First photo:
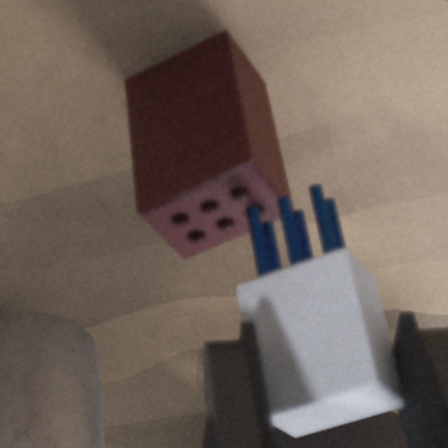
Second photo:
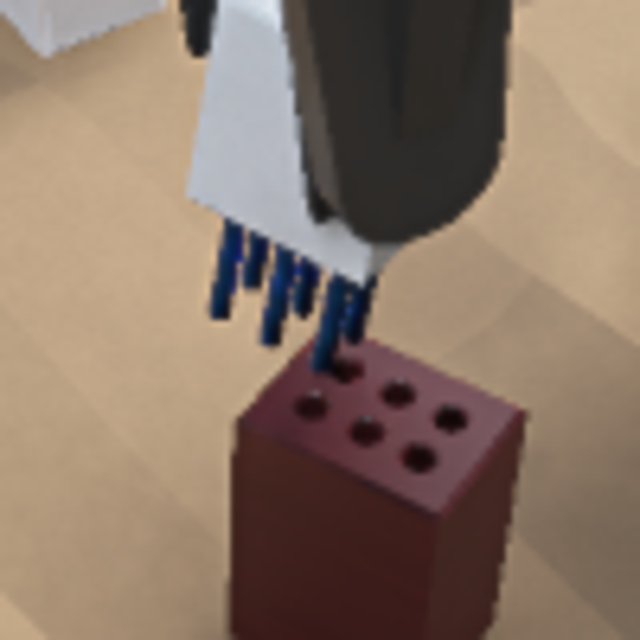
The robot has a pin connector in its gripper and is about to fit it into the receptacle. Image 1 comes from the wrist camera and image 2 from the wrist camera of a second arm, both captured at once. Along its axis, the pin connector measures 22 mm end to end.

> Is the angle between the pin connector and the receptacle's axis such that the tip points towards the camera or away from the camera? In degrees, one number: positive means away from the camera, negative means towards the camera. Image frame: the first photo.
-9

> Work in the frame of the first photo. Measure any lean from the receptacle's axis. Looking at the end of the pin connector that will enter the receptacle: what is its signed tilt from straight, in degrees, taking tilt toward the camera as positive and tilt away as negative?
9°

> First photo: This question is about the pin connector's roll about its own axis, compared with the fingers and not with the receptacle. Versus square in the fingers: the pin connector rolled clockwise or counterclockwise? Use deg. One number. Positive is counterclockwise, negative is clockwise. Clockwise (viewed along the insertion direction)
31

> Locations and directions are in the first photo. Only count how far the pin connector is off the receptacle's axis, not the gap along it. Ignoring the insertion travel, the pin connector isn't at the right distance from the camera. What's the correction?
Move it farther from the camera.

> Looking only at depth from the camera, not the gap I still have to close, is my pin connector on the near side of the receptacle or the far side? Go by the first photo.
It's on the near side.

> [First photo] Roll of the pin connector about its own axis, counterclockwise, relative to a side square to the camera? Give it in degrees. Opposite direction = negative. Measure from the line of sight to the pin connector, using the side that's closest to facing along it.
18

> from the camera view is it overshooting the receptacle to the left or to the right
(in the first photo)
to the right

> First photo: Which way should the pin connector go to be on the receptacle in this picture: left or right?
left

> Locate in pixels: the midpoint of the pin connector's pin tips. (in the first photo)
[290, 206]

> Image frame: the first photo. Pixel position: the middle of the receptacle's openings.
[217, 215]

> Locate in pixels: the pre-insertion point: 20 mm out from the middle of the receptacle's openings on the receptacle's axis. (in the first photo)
[244, 383]

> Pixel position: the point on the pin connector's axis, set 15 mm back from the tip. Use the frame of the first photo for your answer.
[319, 342]

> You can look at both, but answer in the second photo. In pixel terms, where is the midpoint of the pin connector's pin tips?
[285, 325]

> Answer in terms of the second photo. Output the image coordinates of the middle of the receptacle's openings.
[381, 412]

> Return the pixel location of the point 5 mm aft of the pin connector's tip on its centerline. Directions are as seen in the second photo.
[299, 258]

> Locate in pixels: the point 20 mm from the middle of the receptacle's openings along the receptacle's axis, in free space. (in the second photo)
[403, 146]

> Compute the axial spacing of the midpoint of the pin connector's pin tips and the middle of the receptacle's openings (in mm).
1

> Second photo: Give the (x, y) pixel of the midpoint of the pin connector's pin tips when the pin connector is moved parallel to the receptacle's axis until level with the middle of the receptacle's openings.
[284, 343]

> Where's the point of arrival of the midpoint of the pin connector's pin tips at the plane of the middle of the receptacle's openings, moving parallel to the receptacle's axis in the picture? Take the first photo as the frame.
[288, 195]

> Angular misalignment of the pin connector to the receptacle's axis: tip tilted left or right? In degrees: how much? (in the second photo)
7 deg left

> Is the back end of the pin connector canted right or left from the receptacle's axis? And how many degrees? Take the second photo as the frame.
7 deg right

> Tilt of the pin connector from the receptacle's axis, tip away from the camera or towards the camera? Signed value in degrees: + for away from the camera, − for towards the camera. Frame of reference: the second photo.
-6

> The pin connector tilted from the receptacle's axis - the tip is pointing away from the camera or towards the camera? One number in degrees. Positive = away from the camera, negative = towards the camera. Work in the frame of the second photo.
-6

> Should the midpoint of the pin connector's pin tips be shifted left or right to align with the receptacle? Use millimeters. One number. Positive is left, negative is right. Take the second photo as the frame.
-6
